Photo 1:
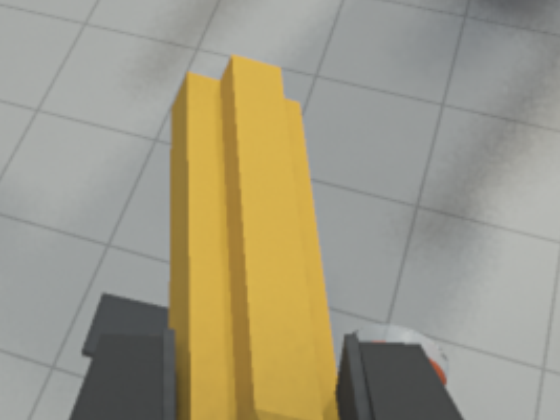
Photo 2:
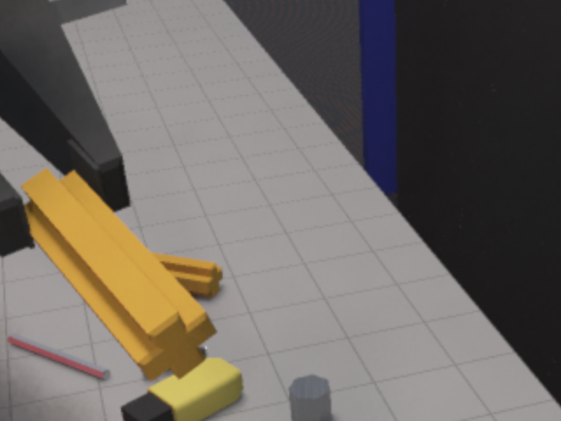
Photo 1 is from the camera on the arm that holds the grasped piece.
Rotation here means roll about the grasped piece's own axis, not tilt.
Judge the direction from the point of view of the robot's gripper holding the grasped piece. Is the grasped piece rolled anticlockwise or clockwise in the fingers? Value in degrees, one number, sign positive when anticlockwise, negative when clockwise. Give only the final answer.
-17

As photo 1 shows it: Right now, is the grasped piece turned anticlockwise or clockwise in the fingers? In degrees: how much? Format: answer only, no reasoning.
17 deg clockwise

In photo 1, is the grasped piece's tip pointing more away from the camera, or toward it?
away

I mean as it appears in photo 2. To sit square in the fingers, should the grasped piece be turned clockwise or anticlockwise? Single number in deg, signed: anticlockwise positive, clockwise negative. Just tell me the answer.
-17

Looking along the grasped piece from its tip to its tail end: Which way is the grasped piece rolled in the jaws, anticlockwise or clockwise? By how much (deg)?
17 deg anticlockwise
